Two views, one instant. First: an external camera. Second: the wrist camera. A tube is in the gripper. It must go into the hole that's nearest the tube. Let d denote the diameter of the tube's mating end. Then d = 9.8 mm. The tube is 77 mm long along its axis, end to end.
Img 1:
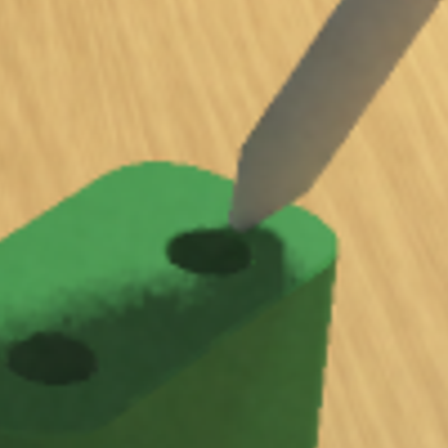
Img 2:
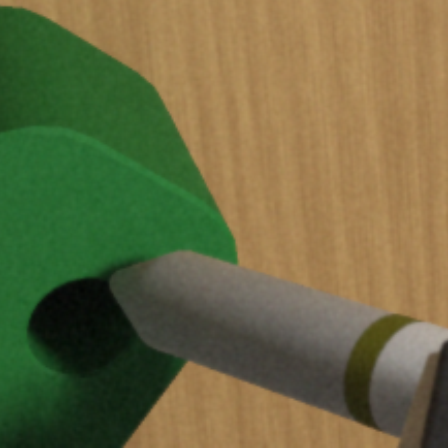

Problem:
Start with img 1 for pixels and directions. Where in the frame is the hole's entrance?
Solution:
(208,251)

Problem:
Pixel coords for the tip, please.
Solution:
(236,226)

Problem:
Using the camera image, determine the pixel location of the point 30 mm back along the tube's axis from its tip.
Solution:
(371,28)

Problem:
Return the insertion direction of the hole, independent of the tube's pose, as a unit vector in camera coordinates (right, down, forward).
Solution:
[0.04, 0.88, 0.48]

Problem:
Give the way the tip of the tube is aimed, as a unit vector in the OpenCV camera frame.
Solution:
[-0.44, 0.81, 0.39]

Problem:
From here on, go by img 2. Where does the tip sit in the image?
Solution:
(119,281)

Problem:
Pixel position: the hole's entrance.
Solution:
(82,328)

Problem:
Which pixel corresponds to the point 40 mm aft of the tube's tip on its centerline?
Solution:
(401,375)

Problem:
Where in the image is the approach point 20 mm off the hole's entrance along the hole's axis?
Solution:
(111,428)

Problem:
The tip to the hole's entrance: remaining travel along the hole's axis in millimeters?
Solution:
1 mm

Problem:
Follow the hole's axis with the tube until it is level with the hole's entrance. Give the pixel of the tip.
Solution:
(118,278)

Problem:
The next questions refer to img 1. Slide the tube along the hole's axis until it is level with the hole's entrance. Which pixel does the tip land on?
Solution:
(235,231)

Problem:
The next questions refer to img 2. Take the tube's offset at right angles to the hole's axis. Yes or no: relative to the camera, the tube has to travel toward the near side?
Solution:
No

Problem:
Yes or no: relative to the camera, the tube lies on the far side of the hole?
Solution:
No

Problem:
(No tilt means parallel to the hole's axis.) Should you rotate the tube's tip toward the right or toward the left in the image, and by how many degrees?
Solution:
Toward the right, 29°

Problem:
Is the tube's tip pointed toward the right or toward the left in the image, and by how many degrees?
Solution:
Toward the left, 29°

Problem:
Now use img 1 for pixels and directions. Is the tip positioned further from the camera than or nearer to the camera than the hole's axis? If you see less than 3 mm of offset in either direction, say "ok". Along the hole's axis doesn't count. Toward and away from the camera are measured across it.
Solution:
further
